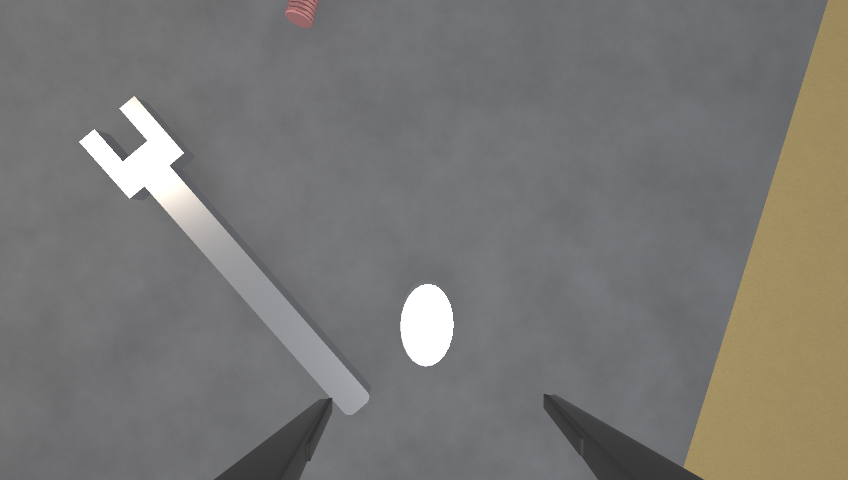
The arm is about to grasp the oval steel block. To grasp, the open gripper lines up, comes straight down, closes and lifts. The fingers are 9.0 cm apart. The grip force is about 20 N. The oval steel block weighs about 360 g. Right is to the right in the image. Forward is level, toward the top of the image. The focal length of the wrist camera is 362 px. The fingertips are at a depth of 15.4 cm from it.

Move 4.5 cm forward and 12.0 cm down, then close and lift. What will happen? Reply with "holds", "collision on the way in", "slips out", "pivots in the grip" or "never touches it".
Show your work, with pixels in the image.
Open fingertips: (367, 270) and (485, 269)
Their height above the table: 1.2 cm
Way in: clear.
Between the pads: nothing. They close 0.5 cm to the side of it.
Answer: never touches it

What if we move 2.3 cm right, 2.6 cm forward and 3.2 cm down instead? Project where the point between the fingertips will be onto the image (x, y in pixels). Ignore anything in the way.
(479, 322)

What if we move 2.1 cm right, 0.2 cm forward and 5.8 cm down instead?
(467, 353)

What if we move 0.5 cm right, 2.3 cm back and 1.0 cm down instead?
(448, 443)

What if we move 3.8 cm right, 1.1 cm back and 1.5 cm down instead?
(517, 409)

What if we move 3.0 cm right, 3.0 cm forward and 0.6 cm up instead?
(513, 334)

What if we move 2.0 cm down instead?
(435, 383)

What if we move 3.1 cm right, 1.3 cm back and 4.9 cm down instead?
(487, 383)

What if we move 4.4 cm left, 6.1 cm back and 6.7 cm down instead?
(358, 452)
